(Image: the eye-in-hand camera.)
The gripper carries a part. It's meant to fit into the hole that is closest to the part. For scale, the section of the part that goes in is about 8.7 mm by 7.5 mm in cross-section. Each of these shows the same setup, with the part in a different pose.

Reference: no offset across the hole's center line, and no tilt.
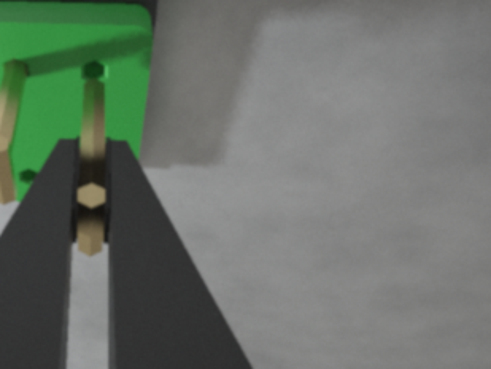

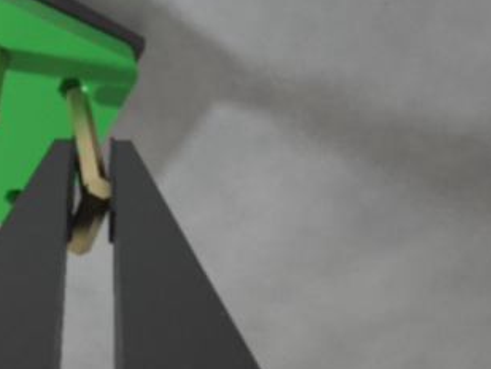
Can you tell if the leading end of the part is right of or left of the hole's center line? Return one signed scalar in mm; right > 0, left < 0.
2
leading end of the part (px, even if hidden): (76, 96)
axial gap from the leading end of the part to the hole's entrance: 4 mm

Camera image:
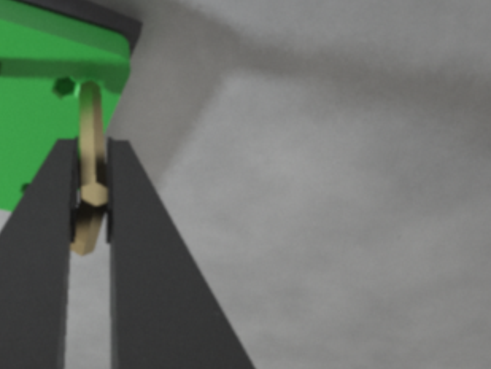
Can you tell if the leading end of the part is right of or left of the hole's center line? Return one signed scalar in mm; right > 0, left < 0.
9
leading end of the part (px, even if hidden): (89, 89)
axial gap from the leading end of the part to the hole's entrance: 4 mm
